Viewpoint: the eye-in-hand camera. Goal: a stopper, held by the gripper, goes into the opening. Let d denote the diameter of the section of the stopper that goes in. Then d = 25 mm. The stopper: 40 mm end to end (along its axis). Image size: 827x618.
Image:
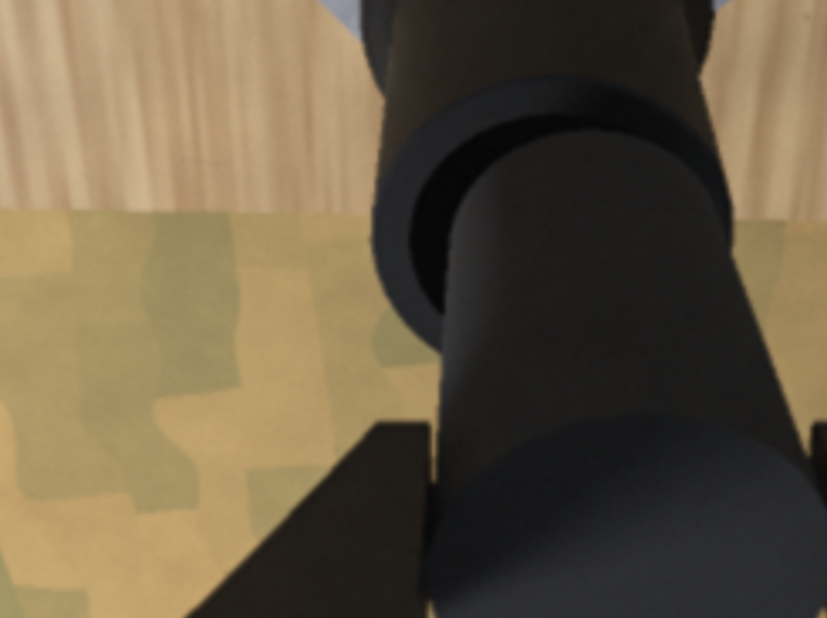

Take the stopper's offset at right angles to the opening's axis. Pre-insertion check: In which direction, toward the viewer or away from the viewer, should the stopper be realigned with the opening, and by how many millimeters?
Away from the viewer, 1.7 mm
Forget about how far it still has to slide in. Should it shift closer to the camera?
No
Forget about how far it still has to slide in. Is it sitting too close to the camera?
Yes
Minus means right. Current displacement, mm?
-2.8 mm
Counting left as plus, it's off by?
-2.8 mm
